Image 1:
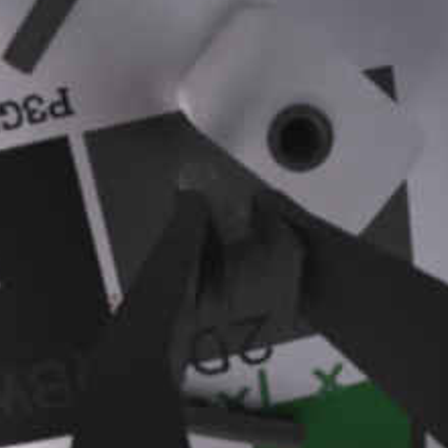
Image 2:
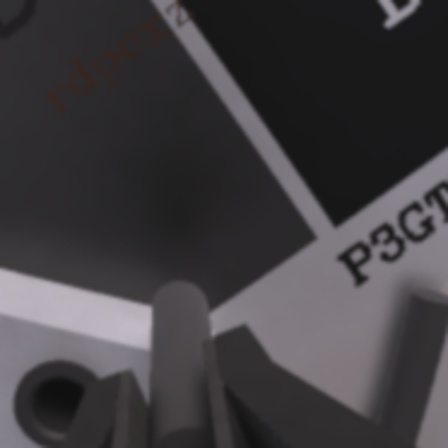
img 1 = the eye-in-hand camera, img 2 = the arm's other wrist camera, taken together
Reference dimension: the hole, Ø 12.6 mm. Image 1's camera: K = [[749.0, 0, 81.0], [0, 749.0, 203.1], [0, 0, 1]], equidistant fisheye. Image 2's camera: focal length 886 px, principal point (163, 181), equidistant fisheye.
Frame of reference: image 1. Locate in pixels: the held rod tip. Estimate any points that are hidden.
(197, 179)
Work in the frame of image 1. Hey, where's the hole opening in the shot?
(301, 139)
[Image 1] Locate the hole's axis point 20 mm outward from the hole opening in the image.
(322, 154)
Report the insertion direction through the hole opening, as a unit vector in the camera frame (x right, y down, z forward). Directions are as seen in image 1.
[0.00, -0.29, 0.96]
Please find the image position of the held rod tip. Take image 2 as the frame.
(179, 308)
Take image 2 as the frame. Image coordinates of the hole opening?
(61, 408)
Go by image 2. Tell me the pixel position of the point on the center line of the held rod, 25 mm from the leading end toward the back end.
(182, 353)
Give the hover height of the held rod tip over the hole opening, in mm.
2.0 mm
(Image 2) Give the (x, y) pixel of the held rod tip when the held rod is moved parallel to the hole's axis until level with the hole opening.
(179, 304)
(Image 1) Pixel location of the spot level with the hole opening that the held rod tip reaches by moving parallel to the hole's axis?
(196, 177)
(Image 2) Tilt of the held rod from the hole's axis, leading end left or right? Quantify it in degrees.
0.0°
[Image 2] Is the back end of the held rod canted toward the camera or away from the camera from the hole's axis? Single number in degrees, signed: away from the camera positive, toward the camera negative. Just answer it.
0.0
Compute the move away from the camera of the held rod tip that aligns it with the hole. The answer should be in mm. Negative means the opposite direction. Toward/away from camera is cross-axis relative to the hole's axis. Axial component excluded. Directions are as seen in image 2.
+25.5
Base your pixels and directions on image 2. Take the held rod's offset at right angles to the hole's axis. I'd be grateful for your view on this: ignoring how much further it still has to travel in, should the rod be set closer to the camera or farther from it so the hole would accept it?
farther
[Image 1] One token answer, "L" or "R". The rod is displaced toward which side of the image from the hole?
L
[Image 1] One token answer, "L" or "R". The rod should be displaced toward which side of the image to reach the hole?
R
